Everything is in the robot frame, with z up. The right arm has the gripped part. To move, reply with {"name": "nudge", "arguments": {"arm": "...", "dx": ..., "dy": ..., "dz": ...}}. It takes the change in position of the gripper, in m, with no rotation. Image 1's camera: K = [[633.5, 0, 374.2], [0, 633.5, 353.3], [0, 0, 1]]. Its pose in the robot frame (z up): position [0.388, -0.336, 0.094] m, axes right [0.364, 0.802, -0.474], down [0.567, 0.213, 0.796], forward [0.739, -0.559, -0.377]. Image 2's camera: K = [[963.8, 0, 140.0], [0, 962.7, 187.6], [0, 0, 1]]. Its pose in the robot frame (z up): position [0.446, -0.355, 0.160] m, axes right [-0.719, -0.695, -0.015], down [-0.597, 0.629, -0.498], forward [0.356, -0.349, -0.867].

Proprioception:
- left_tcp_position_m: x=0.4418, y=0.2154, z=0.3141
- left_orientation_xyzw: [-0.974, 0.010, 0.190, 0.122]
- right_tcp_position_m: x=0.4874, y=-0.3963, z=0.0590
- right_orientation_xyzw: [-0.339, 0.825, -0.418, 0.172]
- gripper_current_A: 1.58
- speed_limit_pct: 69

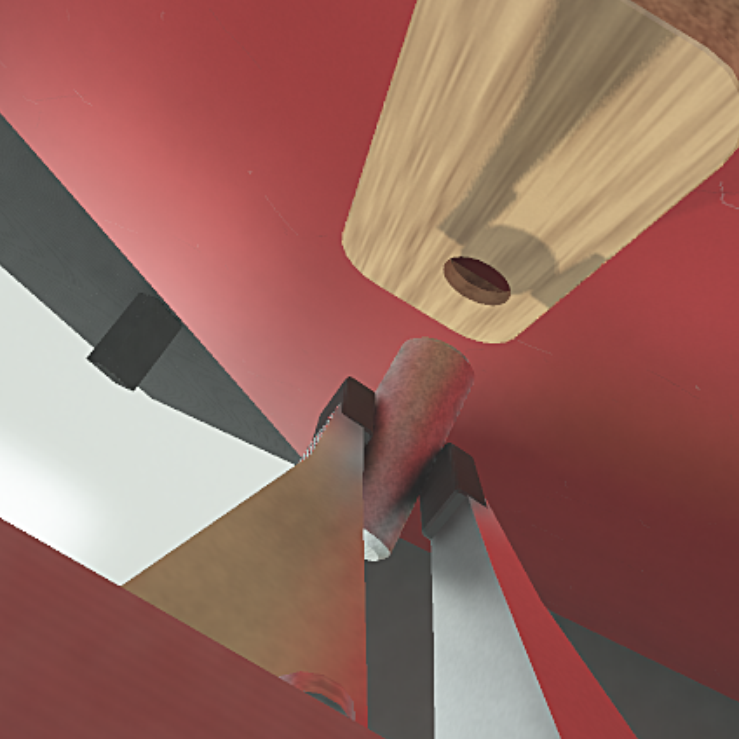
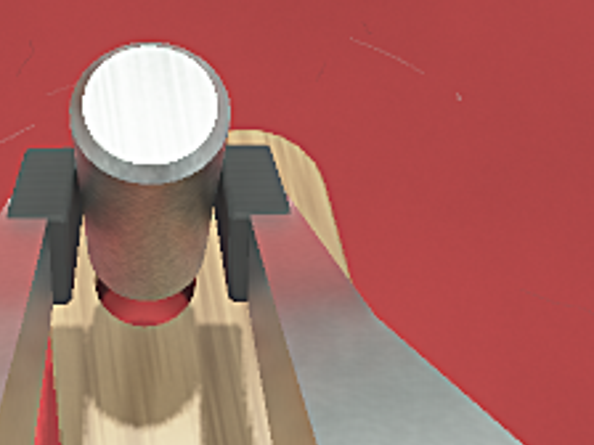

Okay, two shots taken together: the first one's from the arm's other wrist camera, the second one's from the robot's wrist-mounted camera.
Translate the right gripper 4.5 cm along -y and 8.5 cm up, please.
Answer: {"name": "nudge", "arguments": {"arm": "right", "dx": 0.0000, "dy": -0.0450, "dz": 0.0850}}

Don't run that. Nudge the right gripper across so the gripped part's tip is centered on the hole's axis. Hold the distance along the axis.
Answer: {"name": "nudge", "arguments": {"arm": "right", "dx": 0.0046, "dy": -0.0042, "dz": 0.0000}}
